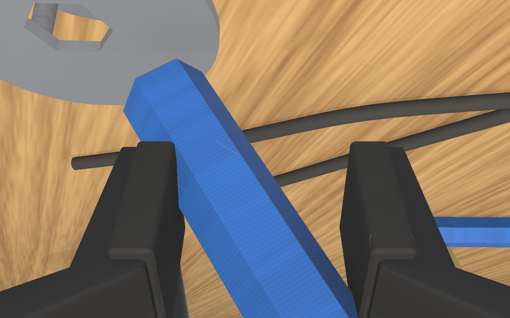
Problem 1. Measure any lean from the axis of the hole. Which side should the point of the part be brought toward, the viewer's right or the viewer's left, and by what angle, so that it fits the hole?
The viewer's right, 30°
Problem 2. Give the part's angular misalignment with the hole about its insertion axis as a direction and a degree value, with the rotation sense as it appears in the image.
anticlockwise 3 deg
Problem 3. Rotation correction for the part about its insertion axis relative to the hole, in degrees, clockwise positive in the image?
+3
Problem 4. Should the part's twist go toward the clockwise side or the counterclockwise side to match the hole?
clockwise
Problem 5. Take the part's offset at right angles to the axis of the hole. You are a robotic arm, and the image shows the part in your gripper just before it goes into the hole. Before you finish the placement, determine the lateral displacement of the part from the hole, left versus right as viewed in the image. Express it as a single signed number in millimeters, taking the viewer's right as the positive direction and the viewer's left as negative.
+18.1 mm
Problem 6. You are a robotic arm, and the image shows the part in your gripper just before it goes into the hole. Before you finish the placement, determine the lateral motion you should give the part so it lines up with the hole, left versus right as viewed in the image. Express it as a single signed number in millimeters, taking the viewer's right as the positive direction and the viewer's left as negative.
-18.1 mm
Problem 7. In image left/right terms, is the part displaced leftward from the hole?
No
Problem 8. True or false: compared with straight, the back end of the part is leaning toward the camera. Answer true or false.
true
